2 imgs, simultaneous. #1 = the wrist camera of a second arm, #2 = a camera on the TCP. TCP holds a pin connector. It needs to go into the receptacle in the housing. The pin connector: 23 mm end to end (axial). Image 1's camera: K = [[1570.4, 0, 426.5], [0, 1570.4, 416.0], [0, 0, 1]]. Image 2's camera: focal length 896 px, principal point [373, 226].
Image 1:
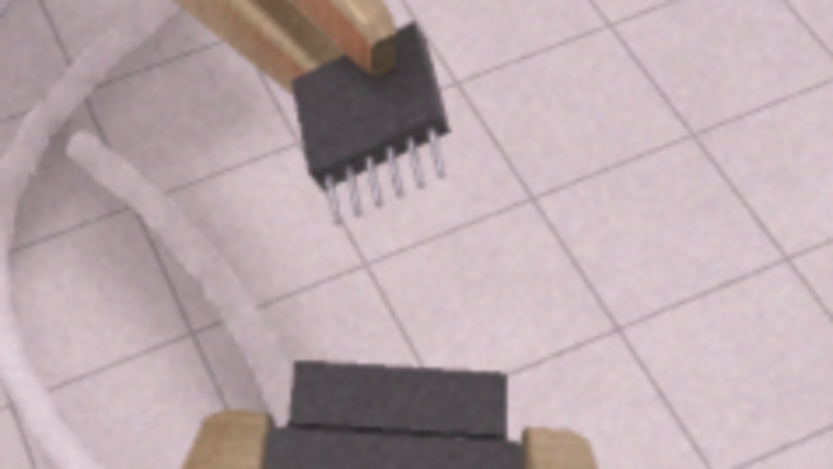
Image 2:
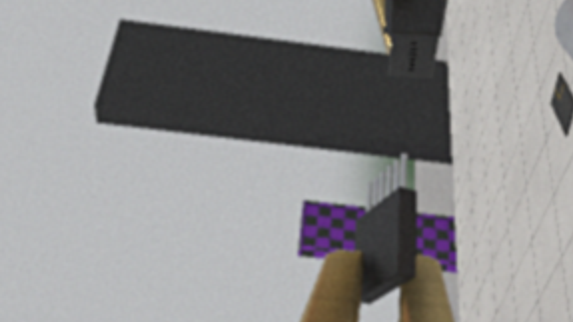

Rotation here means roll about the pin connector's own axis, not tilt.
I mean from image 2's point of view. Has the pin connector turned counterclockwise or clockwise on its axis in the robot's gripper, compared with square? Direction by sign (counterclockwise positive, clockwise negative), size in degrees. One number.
-26.8

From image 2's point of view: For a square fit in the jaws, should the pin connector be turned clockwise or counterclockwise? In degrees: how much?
Counterclockwise, 26.8°
